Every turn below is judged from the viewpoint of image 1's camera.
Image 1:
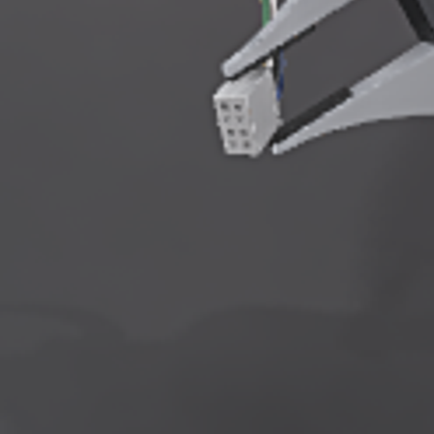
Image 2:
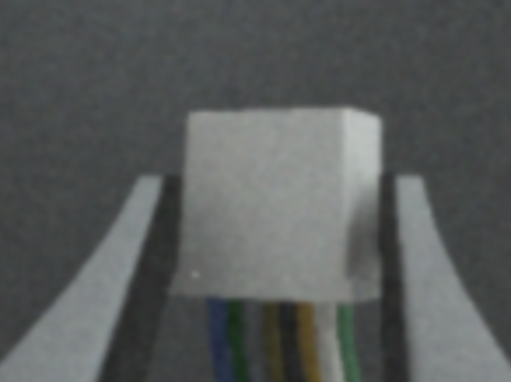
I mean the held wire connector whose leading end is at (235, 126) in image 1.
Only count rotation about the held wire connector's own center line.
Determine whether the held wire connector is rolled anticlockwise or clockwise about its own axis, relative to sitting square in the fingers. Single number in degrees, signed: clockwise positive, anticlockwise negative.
21
